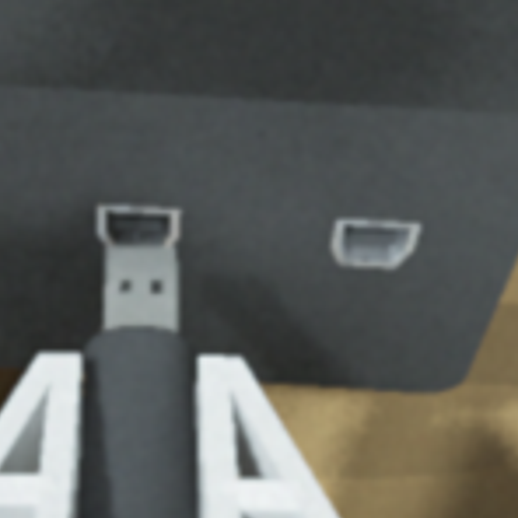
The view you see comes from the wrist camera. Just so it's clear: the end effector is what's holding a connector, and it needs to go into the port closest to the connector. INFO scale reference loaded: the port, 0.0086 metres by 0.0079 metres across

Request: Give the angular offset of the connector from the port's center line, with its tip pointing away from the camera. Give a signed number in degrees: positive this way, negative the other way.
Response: +2

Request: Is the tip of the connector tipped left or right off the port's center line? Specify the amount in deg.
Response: Left, 2°

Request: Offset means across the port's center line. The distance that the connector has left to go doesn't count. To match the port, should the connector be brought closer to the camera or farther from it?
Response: Farther
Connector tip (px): [141, 263]
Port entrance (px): [137, 230]
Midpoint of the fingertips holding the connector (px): [139, 383]
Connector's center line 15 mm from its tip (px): [139, 377]
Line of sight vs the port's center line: 54°
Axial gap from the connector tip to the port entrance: 10.7 mm
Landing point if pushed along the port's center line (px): [145, 192]
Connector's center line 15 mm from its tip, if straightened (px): [134, 379]
